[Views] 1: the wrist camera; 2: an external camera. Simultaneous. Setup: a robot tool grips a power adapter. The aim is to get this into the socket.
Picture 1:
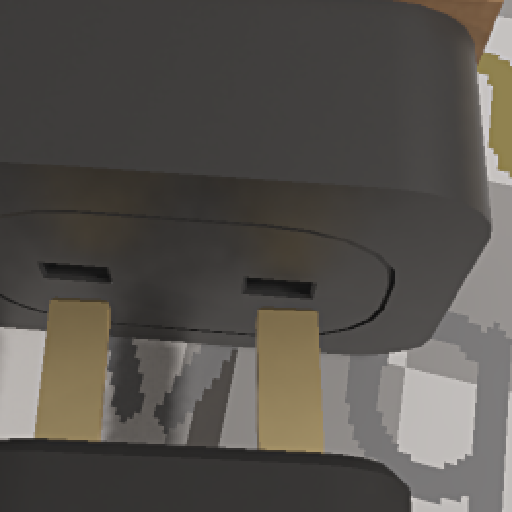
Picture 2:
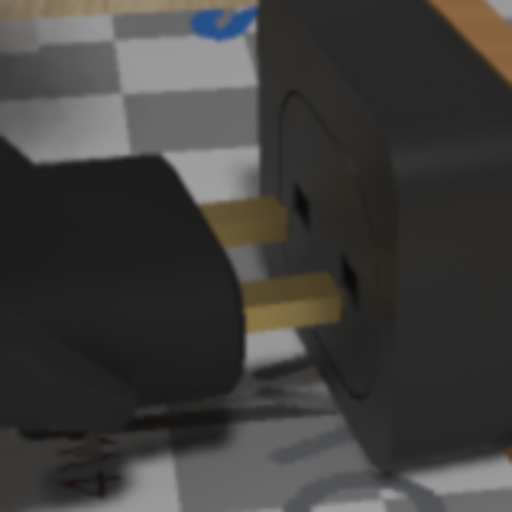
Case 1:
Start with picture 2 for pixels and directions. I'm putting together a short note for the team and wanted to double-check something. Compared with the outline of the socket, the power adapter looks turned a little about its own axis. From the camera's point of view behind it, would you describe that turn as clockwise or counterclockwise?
Clockwise
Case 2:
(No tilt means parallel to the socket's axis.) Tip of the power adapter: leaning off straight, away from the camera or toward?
Away
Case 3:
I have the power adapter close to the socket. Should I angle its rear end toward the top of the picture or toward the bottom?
Bottom
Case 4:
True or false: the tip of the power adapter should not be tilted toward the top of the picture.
False
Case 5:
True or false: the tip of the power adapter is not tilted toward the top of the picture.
True
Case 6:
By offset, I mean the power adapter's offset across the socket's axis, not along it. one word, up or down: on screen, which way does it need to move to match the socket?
up
